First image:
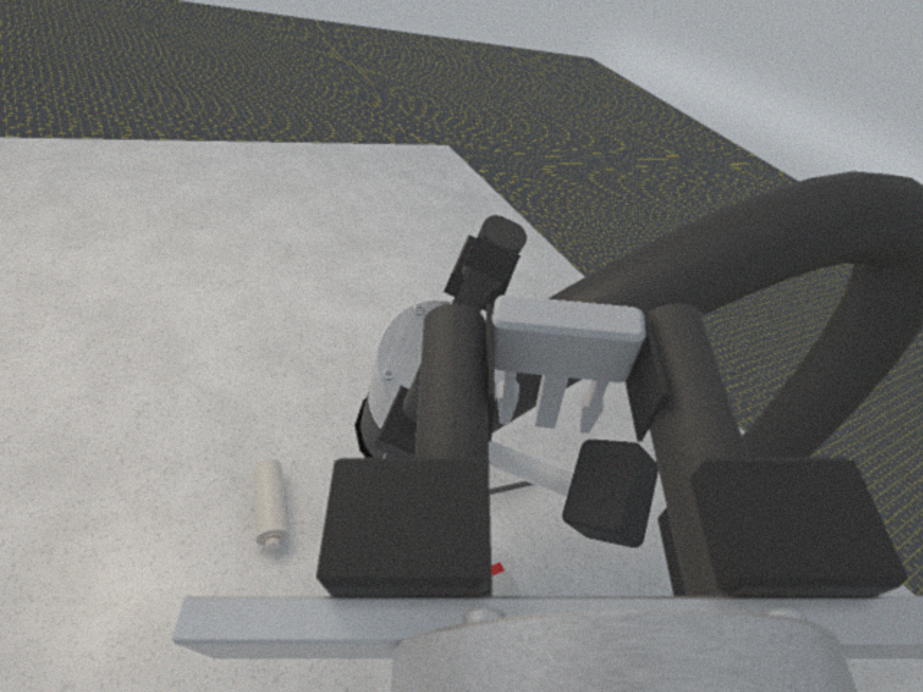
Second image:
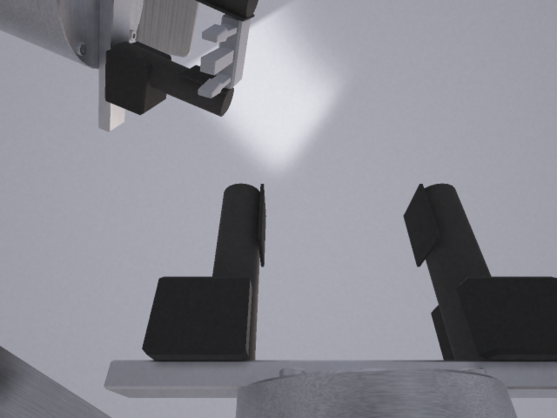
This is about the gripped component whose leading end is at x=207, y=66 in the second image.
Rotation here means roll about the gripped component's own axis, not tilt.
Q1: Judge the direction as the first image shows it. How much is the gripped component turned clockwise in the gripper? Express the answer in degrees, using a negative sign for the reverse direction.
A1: 7

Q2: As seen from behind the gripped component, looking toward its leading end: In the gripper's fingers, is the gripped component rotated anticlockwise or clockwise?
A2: clockwise

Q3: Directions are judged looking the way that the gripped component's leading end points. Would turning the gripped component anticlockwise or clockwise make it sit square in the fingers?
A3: anticlockwise

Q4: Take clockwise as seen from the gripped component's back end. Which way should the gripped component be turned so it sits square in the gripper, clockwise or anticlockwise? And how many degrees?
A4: anticlockwise, 7 degrees

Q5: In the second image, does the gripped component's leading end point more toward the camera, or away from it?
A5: toward
